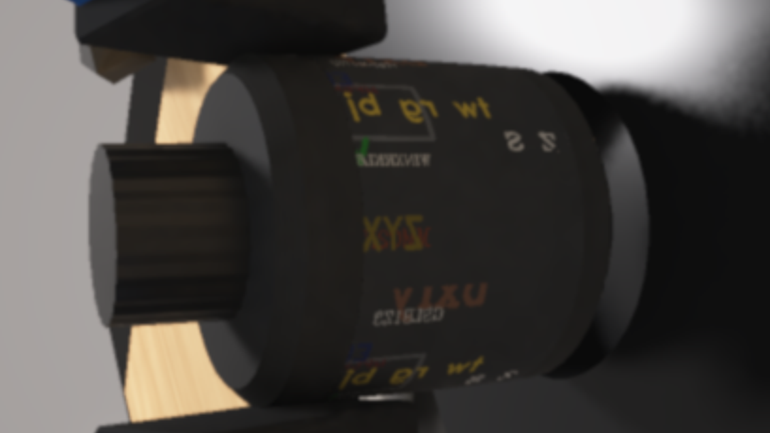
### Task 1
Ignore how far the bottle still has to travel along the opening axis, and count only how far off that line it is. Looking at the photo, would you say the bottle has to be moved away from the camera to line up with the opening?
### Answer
Yes
